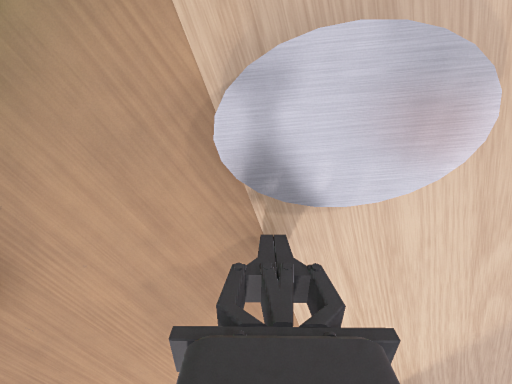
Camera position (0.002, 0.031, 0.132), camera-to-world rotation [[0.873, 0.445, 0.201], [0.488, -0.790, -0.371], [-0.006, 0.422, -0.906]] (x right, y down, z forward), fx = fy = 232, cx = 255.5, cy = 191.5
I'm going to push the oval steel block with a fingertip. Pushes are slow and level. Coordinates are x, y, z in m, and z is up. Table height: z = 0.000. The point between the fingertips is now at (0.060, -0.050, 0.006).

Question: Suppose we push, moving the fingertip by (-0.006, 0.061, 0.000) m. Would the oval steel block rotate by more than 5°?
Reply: No

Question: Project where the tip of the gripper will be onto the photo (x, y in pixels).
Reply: (319, 167)

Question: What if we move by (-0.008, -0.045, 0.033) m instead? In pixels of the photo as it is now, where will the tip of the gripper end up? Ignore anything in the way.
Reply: (226, 328)

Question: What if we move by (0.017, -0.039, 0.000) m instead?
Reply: (265, 292)

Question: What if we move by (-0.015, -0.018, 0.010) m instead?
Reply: (239, 265)
